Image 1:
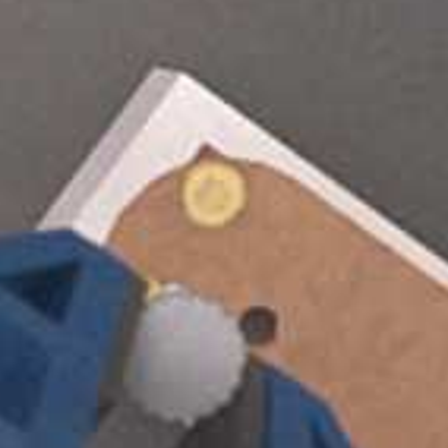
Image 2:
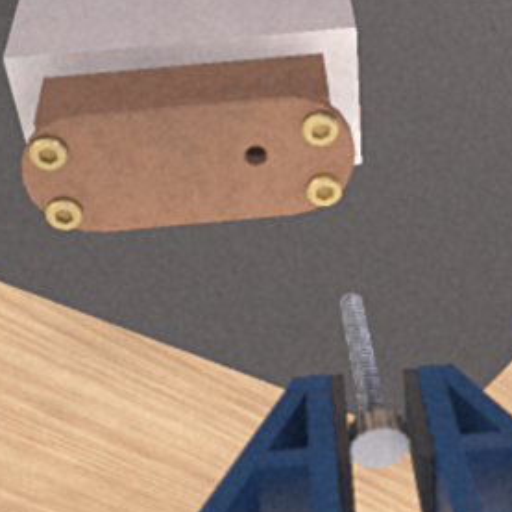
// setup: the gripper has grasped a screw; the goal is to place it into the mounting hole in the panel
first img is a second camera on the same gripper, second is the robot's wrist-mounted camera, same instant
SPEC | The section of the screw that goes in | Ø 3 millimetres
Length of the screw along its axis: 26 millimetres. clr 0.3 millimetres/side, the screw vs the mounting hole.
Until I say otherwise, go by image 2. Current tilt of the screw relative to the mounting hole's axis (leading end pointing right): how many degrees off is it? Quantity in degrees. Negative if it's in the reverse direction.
-2
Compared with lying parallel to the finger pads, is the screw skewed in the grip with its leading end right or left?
Left
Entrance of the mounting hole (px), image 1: (258, 326)
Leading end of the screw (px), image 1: (172, 306)
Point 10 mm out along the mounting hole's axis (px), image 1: (269, 343)
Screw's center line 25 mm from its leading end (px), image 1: (181, 355)
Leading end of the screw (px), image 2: (350, 300)
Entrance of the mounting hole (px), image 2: (256, 156)
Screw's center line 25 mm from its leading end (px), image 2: (378, 442)
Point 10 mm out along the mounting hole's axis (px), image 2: (258, 193)
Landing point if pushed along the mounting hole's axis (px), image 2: (328, 149)
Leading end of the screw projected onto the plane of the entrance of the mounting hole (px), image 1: (152, 253)
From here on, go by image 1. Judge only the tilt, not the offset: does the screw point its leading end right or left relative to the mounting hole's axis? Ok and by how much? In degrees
Right, 2 deg
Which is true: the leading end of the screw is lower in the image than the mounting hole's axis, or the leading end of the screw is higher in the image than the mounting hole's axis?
Higher
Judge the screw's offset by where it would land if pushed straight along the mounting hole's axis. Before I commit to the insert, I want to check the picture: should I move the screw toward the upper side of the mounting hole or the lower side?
Move it toward the lower side in the picture.
